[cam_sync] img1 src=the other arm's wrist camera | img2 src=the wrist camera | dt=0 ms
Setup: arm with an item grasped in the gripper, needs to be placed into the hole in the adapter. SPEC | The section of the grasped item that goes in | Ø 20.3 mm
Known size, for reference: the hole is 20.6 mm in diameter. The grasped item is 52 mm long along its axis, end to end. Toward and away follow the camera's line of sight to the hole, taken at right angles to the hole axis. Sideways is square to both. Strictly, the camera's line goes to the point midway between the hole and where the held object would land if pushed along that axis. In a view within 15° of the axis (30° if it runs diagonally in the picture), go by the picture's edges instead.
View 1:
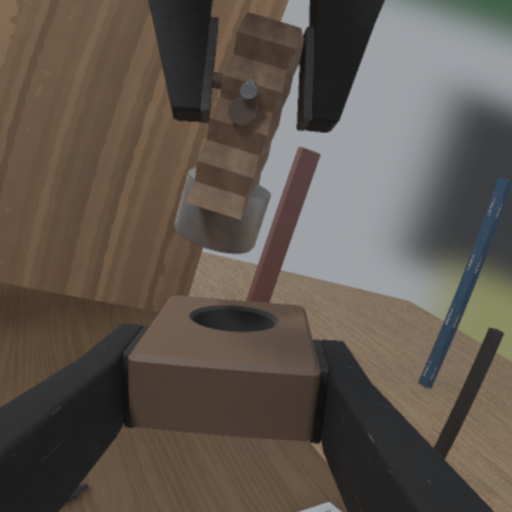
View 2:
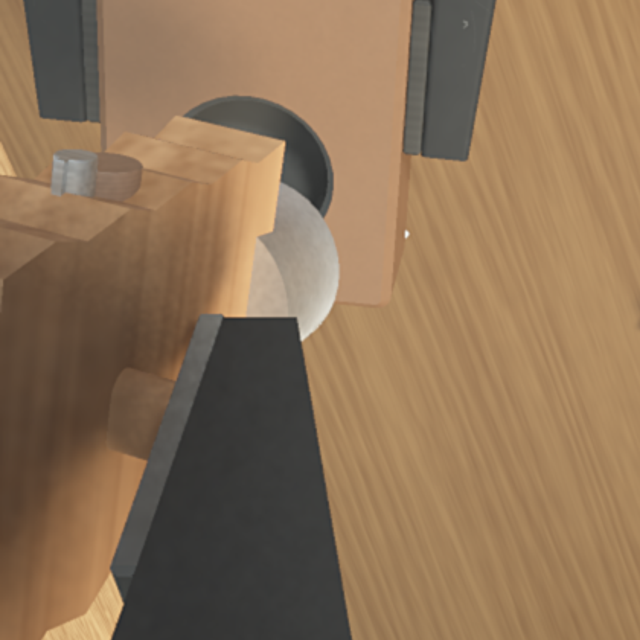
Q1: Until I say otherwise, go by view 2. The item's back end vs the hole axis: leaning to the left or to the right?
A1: Left

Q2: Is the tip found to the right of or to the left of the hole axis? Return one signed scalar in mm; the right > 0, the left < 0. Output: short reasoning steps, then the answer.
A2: Tip at (258, 260), hole at (246, 177)
Gap along the axis ≈ 19.6 mm
Pushed straight in, it lands at (295, 189)
Its miss has a component of 48.0 px to the right
Scale that way ≈ 7.87 px/mm
Offset = 48.0 / 7.87 = 6.1 mm
So: 6.1

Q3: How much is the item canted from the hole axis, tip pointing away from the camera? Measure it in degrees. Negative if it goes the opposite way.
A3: 3
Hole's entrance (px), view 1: (234, 317)
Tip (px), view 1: (213, 237)
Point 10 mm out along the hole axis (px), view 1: (236, 278)
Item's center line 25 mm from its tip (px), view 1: (243, 138)
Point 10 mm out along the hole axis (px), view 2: (225, 210)
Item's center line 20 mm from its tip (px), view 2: (162, 321)
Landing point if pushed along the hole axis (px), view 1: (209, 314)

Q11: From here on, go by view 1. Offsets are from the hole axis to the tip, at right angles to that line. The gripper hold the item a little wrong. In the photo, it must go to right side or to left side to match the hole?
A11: Right side
